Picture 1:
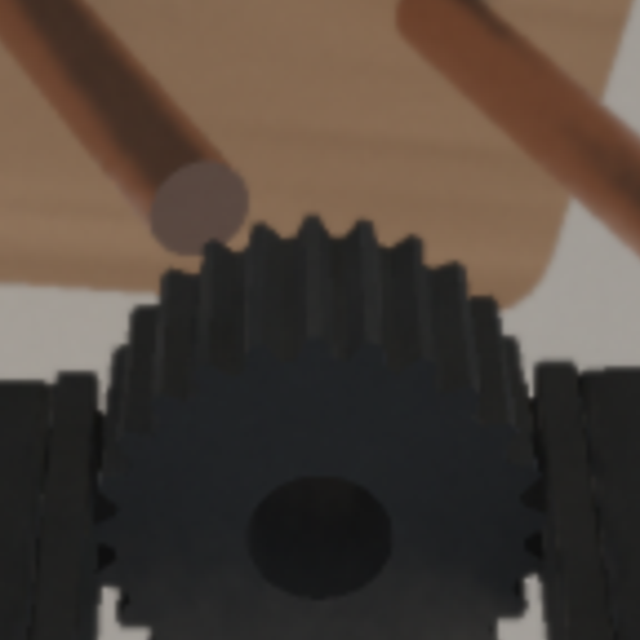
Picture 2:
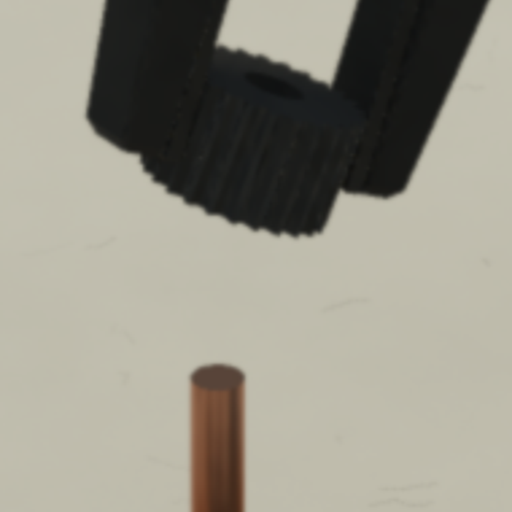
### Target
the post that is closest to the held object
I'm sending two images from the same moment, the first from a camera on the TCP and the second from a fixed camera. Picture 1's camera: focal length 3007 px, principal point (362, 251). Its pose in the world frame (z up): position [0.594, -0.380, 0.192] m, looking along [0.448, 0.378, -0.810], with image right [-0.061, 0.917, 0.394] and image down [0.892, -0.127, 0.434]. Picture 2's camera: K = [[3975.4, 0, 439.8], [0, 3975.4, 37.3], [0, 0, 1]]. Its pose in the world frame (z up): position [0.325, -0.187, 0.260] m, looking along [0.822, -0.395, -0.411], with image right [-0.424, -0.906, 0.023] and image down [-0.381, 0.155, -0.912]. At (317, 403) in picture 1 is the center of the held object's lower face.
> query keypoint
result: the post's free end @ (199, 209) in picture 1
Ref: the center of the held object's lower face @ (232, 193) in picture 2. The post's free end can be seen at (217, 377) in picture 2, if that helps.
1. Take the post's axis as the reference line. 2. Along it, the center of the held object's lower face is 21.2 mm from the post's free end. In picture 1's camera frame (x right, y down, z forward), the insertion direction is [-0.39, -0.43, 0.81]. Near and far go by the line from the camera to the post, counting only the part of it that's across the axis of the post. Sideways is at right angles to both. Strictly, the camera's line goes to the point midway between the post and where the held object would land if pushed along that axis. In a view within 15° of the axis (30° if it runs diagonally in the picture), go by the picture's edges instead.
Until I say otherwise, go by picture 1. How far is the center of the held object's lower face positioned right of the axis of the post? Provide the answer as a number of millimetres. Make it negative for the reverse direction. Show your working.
Leading end at (317, 403), post at (199, 209)
Gap along the axis ≈ 21.2 mm
Pushed straight on, it lands at (168, 219)
Its miss has a component of 30.6 px left
Scale that way ≈ 18.31 px/mm
Offset = 30.6 / 18.31 = 1.7 mm
So: -1.7

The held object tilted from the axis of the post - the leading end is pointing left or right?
right

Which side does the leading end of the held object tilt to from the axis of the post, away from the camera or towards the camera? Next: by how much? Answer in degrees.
away, 13°
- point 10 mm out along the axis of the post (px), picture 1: (267, 290)
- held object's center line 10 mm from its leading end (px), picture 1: (319, 510)
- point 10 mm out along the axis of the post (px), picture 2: (217, 293)
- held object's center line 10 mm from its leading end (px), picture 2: (266, 106)
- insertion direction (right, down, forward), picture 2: [-0.02, 0.91, 0.41]
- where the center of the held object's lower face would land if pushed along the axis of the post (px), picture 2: (232, 372)

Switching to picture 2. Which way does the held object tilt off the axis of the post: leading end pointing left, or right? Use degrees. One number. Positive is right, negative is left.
-20

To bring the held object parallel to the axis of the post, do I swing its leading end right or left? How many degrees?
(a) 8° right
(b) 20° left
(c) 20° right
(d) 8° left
c

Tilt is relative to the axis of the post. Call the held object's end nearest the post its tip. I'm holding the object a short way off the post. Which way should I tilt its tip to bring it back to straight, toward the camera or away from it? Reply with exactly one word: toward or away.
away
